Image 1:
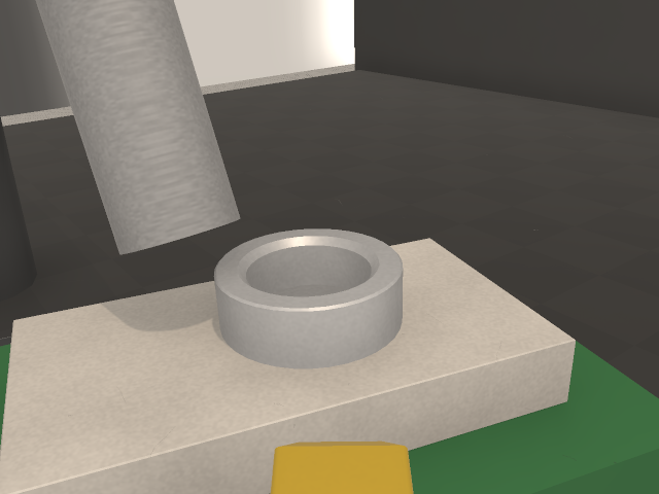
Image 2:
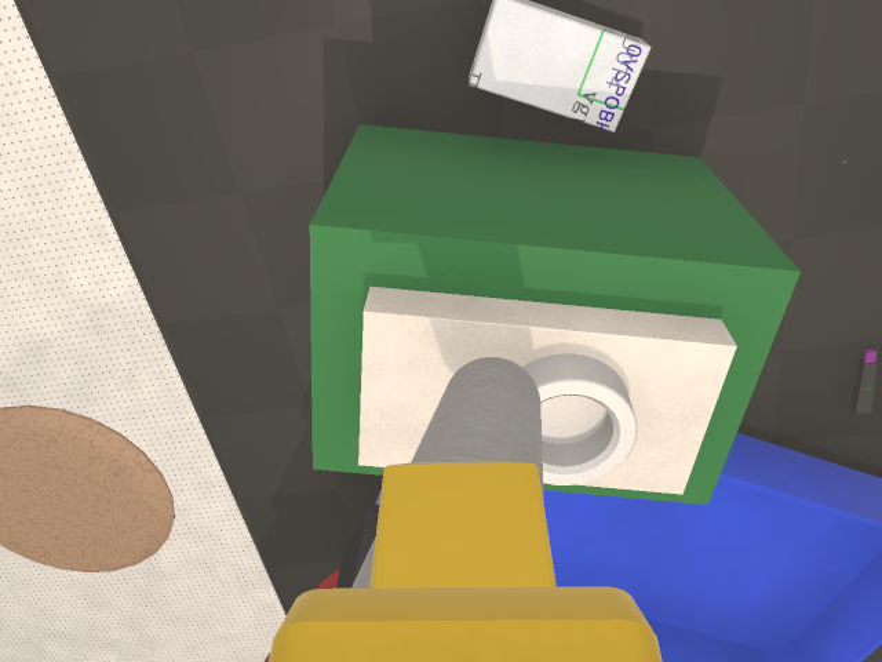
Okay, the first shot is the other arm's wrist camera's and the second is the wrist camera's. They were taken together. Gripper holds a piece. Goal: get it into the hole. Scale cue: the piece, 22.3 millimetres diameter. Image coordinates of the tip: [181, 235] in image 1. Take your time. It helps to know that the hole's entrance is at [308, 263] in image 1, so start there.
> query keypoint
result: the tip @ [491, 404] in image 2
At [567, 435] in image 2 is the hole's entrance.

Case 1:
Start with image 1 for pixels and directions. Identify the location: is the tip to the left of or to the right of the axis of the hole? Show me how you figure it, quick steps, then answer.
Tip at [181, 235], hole at [308, 263]
Gap along the axis ≈ 4.9 mm
Pushed straight in, it lands at [184, 260]
Its miss has a component of 122.9 px to the left
Scale that way ≈ 5.52 px/mm
Offset = 122.9 / 5.52 = 22.3 mm
Answer: Left

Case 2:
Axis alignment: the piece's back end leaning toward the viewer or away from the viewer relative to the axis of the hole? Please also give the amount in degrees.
18° away

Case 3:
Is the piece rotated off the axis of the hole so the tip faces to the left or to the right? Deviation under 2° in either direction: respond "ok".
Right

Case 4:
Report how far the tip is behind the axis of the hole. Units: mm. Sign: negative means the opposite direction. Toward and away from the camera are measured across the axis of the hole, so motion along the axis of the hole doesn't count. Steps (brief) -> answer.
Image 1: tip at [181, 235], hole at [308, 263]
Image 2: tip at [491, 404], hole at [567, 435]
Let g be the gap along the axis, d the offset away from image 1's camera, and s the offset to the right in image 1
s ≈ -22.2 mm
In image 1 it looks 6.2 mm out along the axis: 0.91 g + 0.42 d + 0.04 s = 6.2
In image 2 it looks -9.7 mm out along the axis: 0.65 g - 0.65 d + 0.39 s = -9.7
Solving: g = 4.8 mm, d = 6.4 mm
Answer: 6.4
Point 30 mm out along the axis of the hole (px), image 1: [299, 94]
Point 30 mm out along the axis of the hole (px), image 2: [584, 529]
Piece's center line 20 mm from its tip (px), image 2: [486, 431]
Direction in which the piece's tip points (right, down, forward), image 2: [0.13, -0.18, 0.97]
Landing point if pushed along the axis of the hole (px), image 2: [491, 391]
